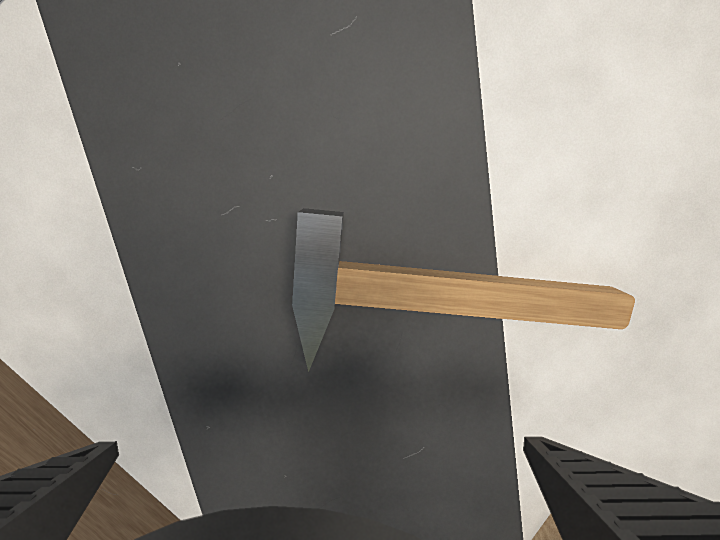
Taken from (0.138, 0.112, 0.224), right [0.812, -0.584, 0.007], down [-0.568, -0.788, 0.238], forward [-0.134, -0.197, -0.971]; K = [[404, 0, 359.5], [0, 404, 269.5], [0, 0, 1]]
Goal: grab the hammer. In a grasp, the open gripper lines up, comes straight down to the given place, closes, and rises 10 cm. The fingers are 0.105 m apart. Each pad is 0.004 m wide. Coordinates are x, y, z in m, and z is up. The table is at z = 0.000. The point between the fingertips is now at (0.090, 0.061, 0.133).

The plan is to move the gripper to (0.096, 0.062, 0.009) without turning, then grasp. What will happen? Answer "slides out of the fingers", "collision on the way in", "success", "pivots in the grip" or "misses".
collision on the way in

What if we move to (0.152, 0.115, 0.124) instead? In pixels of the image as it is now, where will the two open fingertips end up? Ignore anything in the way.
(172, 129) and (621, 125)

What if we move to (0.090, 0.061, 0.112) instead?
(156, 405) and (496, 401)

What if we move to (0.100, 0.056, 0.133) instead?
(158, 442) and (565, 438)

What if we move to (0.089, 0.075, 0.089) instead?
(159, 343) and (453, 339)
